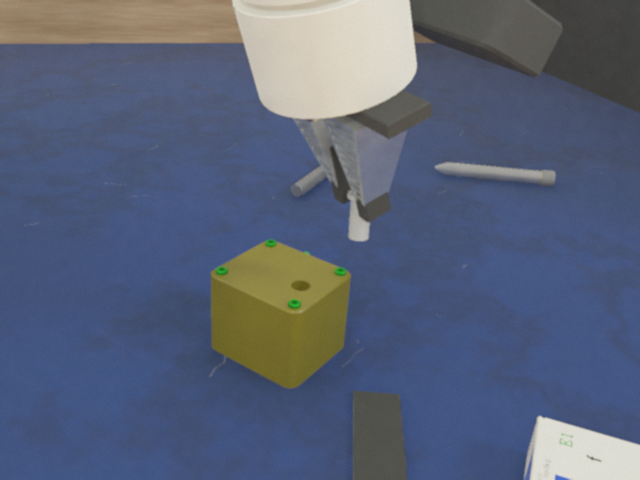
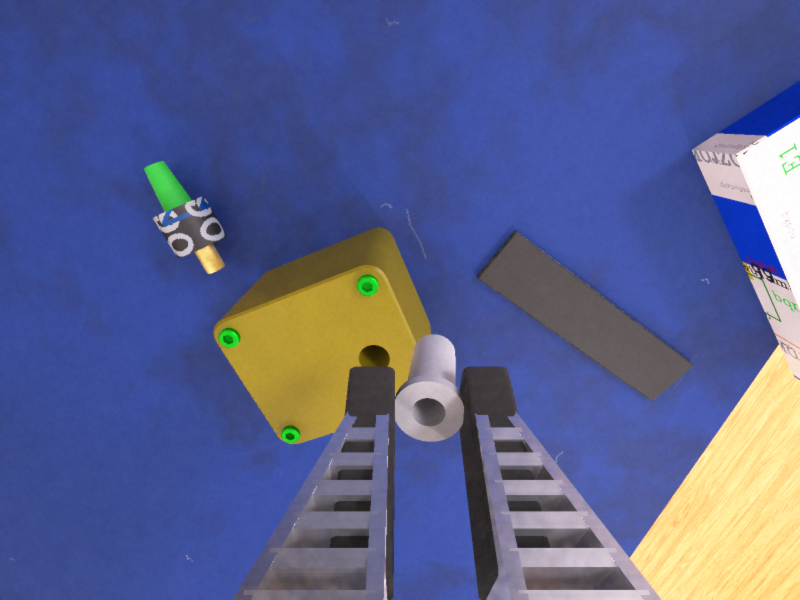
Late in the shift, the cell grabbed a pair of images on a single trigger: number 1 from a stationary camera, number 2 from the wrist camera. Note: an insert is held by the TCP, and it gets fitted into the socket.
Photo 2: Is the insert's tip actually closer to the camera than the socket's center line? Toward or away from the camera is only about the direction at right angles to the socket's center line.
yes
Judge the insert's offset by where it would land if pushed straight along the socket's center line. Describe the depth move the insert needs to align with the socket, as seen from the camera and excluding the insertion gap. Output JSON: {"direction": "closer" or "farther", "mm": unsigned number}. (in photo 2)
{"direction": "farther", "mm": 20.0}
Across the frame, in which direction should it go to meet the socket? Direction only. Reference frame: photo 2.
left
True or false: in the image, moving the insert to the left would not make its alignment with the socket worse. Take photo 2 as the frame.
True
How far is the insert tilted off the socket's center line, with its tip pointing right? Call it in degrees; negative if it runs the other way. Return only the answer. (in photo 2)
+5
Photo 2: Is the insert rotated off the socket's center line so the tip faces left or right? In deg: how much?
5° right
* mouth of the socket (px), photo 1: [300, 285]
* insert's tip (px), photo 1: [358, 237]
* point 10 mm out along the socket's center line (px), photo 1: [301, 267]
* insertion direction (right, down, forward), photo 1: [-0.07, 0.88, 0.47]
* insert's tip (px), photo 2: [434, 353]
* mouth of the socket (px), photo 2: [374, 358]
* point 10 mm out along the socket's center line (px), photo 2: [371, 377]
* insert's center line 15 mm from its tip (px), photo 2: [430, 392]
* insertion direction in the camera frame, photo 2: [0.03, -0.39, 0.92]
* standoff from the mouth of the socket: 29.2 mm
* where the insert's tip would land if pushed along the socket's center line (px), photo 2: [429, 299]
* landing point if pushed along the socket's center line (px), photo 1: [352, 291]
